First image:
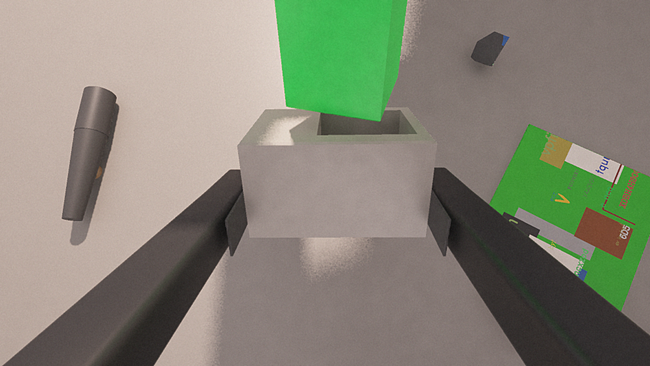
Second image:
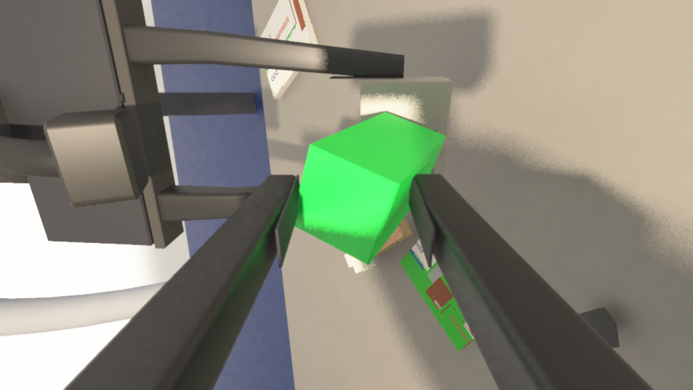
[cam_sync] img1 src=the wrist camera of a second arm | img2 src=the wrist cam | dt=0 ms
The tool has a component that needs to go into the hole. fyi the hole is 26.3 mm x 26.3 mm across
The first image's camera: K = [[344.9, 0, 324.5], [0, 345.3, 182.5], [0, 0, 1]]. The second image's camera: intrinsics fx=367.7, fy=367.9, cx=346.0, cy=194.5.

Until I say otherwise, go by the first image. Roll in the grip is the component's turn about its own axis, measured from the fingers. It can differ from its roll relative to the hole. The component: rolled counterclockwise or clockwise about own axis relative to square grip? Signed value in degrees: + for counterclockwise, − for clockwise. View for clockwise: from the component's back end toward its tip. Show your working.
Across its tip, its midline runs from [305, 87] to [387, 98]
Square in the fingers, that would run from [302, 93] to [387, 92]
So it's rolled about 17° clockwise
=> -17
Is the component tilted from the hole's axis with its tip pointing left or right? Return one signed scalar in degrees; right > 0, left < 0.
-1
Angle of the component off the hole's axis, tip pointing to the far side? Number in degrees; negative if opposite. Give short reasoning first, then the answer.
If it were straight, the component would be seen about 79° from end-on
It's seen about 62° from end-on
Its back end leans 79 - 62 = 17° to the near side, so its tip points to the far side
=> +17
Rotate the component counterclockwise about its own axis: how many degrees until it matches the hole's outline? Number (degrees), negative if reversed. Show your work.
Across its tip, its midline runs from [305, 87] to [387, 98]
Matched to the hole, that would run from [302, 93] to [387, 92]
So it's rolled about 17° clockwise
=> +17
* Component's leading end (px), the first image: [345, 92]
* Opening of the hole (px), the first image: [363, 121]
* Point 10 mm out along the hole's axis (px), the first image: [364, 86]
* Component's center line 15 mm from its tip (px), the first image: [346, 39]
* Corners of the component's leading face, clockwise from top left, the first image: [318, 69], [395, 79], [378, 121], [289, 107]
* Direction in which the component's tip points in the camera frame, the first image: [0.02, 0.74, 0.68]
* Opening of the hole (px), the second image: [403, 160]
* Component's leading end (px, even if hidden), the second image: [404, 153]
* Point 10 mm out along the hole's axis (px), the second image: [403, 167]
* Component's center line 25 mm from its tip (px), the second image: [384, 170]
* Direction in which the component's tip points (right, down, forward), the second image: [0.42, -0.33, 0.85]
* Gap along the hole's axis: 8.4 mm
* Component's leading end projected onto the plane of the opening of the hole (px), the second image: [404, 148]
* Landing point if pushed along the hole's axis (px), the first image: [344, 121]
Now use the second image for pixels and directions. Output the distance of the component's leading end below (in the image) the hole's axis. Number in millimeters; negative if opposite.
-5.4
